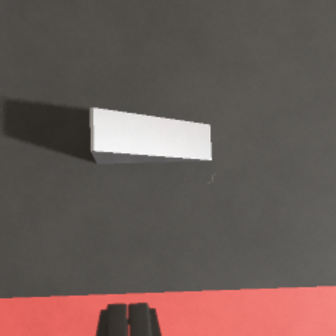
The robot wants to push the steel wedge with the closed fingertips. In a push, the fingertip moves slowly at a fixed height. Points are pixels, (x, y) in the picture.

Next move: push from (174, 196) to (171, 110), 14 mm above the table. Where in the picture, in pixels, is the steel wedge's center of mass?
(137, 140)

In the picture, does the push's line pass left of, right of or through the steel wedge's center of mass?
Right of it

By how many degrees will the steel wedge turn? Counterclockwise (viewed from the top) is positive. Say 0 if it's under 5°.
53
